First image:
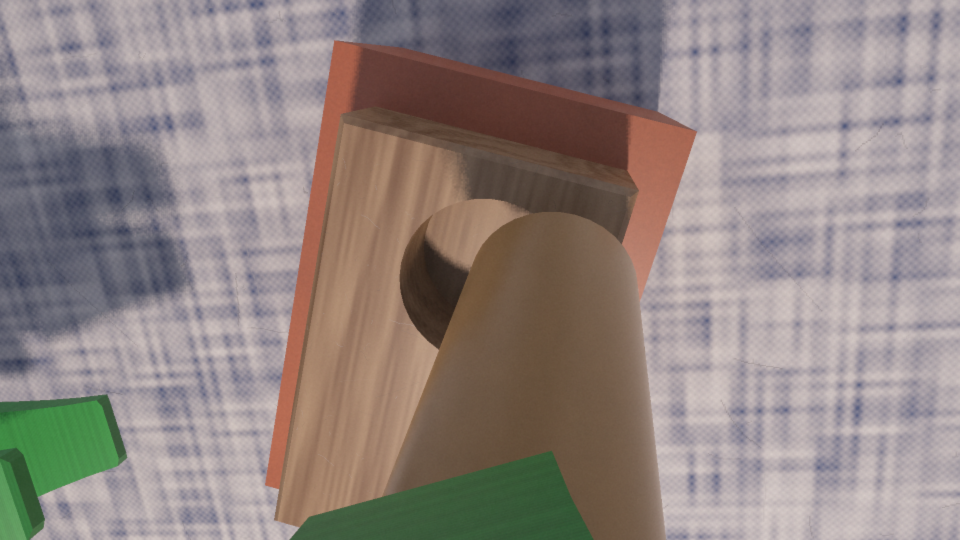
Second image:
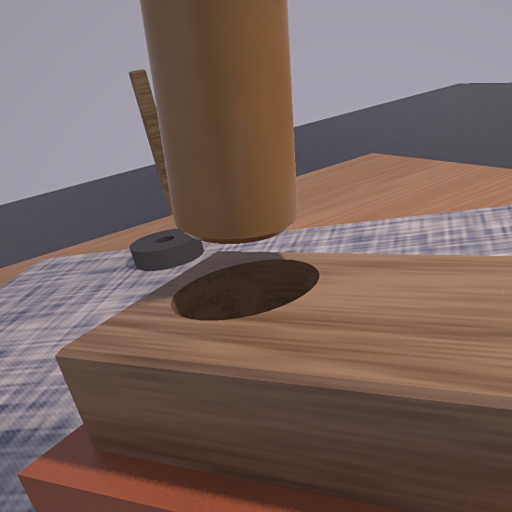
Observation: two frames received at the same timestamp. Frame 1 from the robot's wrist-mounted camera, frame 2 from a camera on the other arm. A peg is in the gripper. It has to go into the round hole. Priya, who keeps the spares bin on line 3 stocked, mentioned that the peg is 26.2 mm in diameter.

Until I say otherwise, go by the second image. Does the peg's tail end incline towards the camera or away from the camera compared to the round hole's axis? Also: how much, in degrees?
towards, 6°
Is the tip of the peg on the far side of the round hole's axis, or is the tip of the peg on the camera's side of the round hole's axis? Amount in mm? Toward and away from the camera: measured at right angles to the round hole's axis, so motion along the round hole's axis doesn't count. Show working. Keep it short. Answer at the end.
The second image: leading end at (237, 223), round hole at (245, 287)
The first image: leading end at (552, 284), round hole at (485, 285)
Let g be the gap along the axis, d the offset away from the second image's camera, and s the offset to the right in the second image
s ≈ 1.5 mm
In the second image it looks 13.7 mm out along the axis: 0.94 g + 0.35 d = 13.7
In the first image it looks -3.8 mm out along the axis: 0.34 g - 0.65 d + 0.68 s = -3.8
Solving: g = 9.9 mm, d = 12.6 mm
So: far side, 12.6 mm
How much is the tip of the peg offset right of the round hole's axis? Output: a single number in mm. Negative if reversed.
1.5
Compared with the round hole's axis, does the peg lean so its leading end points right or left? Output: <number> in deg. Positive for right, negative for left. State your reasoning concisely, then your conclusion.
Leading end at (237, 223)
30 mm back along its center line: (222, 74)
If it were straight, that would be at (201, 74)
The difference has a component of 20.4 px right
At about 5.22 px/mm, that's 20.4 / 5.22 = 3.9 mm
Its tail end leans asin(3.9 / 30) = 7° that way, so its leading end points left
So: -7
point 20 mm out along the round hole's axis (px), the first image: (469, 327)
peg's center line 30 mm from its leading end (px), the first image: (537, 401)
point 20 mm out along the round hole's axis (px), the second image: (221, 191)
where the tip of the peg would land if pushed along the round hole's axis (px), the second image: (248, 266)
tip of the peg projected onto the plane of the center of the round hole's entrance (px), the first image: (553, 266)
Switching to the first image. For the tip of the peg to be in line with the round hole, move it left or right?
left
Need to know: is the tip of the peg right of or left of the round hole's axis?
right
